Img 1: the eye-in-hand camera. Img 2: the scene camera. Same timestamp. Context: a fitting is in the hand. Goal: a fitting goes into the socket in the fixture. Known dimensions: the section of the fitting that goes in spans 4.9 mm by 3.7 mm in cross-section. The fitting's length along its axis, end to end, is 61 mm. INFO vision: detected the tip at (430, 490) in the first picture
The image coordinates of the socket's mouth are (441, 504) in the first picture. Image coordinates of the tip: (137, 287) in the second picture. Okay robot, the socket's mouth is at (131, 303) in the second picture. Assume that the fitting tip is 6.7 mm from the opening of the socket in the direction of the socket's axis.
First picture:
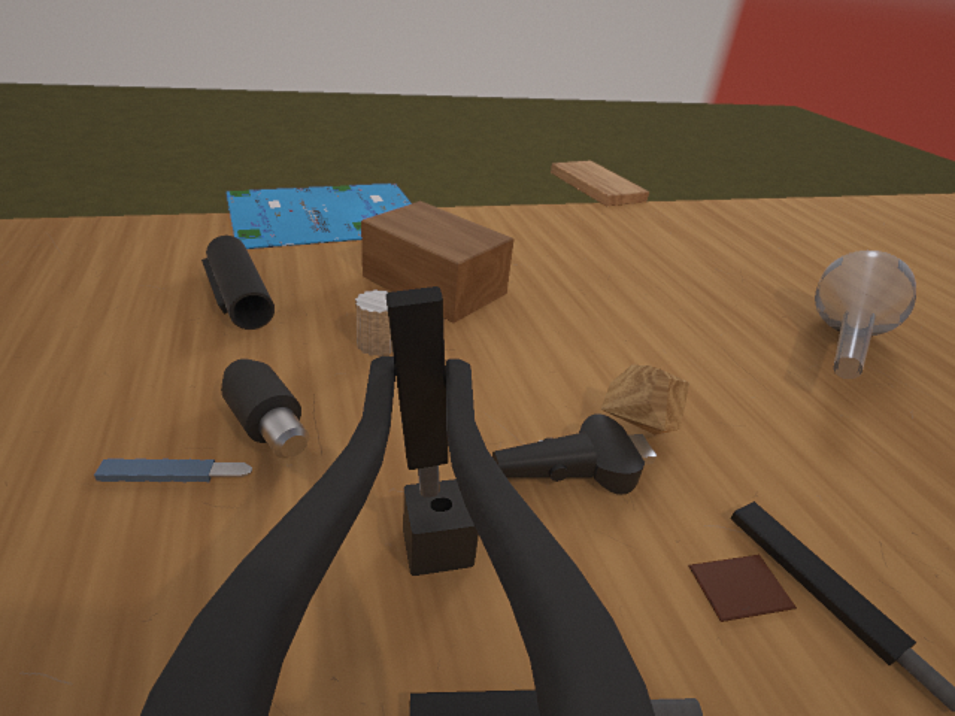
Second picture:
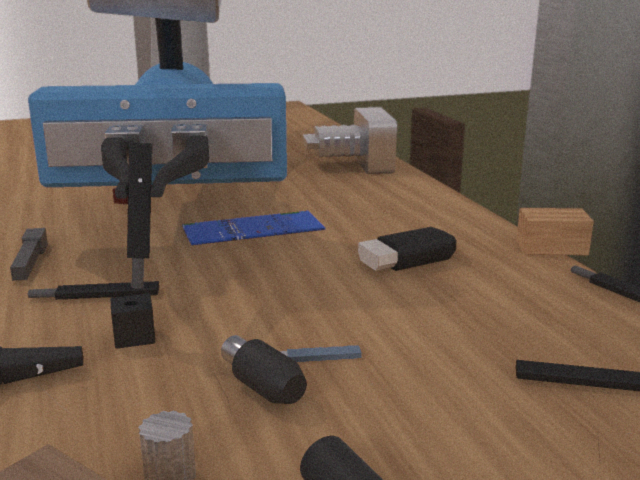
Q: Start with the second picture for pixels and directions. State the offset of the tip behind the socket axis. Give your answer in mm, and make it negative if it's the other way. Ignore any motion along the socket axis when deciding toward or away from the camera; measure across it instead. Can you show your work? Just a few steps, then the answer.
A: The second picture: tip at (137, 287), socket at (131, 303)
The first picture: tip at (430, 490), socket at (441, 504)
Let g be the gap along the axis, d the offset away from the second picture's camera, and s the offset to the right in the second picture
s ≈ 3.3 mm
In the second picture it looks 6.4 mm out along the axis: 0.9 g + 0.43 d = 6.4
In the first picture it looks 3.0 mm out along the axis: 0.65 g - 0.74 d - 0.18 s = 3.0
Solving: g = 6.6 mm, d = 1.0 mm
So: 1.0
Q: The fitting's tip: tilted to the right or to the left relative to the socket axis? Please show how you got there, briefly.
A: Tip at (137, 287)
50 mm back along its center line: (140, 170)
If it were straight, that would be at (126, 174)
The difference has a component of 14.2 px to the right
At about 2.52 px/mm, that's 14.2 / 2.52 = 5.6 mm
Its upper end leans asin(5.6 / 50) = 6° that way, so its tip points to the left
So: left
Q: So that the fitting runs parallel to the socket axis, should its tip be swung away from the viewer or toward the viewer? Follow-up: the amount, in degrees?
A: away, 10 deg
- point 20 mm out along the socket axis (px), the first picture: (445, 446)
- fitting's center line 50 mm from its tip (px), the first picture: (418, 344)
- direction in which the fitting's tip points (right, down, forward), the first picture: [-0.01, 0.69, 0.72]
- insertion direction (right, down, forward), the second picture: [0.00, 0.93, 0.36]
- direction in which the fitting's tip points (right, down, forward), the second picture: [-0.07, 0.98, 0.18]
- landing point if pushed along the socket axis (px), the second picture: (138, 301)
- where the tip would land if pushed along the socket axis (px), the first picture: (428, 509)
